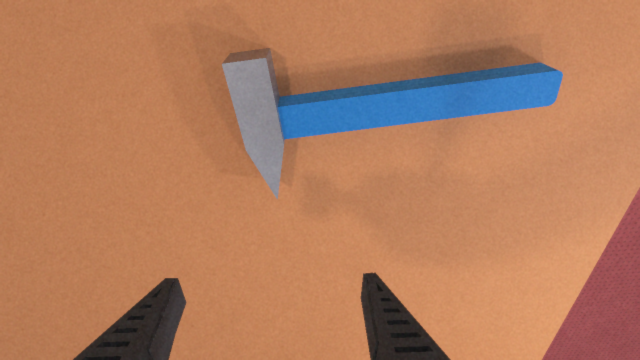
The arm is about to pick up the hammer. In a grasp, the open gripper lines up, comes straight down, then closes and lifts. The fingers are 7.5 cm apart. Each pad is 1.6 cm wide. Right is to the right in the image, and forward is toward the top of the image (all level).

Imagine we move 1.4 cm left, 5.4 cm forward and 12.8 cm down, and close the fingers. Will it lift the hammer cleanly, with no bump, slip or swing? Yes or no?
Yes

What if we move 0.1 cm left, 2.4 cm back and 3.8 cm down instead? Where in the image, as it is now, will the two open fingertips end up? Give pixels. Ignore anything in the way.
(211, 262) and (347, 259)

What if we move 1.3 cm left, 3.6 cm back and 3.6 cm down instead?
(194, 279) and (326, 275)

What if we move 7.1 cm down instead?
(219, 190) and (345, 188)
